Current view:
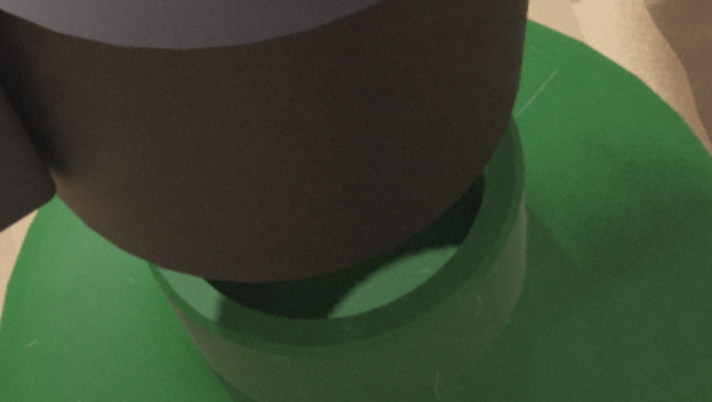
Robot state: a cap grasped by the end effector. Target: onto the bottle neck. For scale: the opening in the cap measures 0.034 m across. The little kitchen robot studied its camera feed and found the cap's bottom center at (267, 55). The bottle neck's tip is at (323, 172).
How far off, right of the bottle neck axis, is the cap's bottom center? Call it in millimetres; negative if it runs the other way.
-1.5
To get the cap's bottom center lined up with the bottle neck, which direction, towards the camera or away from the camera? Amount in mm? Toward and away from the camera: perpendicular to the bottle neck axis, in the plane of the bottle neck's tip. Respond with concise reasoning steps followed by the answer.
Bottom at (267, 55), bottle neck at (323, 172)
Gap along the axis ≈ 13.7 mm
Pushed straight on, it lands at (300, 157)
Its miss has a component of 21.2 px away from the camera
Scale that way ≈ 10.29 px/mm
Offset = 21.2 / 10.29 = 2.1 mm
Answer: towards, 2.1 mm
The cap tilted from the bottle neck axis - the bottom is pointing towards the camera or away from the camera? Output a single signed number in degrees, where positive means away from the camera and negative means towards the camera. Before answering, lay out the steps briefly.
If it were straight, the cap would be seen about 39° from end-on
It's seen about 36° from end-on
Its upper end leans 39 - 36 = 3° towards the camera, so its bottom points away from the camera
Answer: 3
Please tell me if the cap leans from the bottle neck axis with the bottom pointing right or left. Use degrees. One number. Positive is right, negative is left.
-4
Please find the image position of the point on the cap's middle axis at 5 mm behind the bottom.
(259, 13)
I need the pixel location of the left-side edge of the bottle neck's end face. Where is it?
(142, 229)
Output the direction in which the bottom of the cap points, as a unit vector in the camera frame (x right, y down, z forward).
[0.07, 0.37, 0.93]
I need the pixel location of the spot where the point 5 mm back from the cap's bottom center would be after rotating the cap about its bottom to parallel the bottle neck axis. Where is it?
(253, 11)
